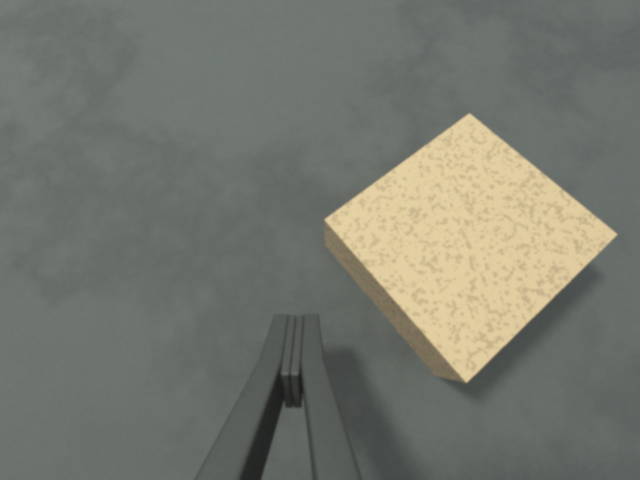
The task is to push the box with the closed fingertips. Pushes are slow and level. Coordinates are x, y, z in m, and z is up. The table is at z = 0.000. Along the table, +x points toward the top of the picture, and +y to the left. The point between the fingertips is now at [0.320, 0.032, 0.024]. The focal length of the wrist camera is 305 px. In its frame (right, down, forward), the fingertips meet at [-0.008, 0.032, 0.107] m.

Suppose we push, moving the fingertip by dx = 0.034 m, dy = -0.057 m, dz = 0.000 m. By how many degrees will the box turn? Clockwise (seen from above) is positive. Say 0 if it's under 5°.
0

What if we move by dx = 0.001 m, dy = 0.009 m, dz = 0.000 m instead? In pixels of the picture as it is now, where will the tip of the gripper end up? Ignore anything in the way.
[271, 327]

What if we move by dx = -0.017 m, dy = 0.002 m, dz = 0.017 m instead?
[285, 390]

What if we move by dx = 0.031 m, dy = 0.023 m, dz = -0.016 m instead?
[249, 259]

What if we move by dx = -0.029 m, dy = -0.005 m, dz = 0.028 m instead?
[305, 456]

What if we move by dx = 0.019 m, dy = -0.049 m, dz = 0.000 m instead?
[431, 276]

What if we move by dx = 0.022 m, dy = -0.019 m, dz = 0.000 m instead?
[348, 269]
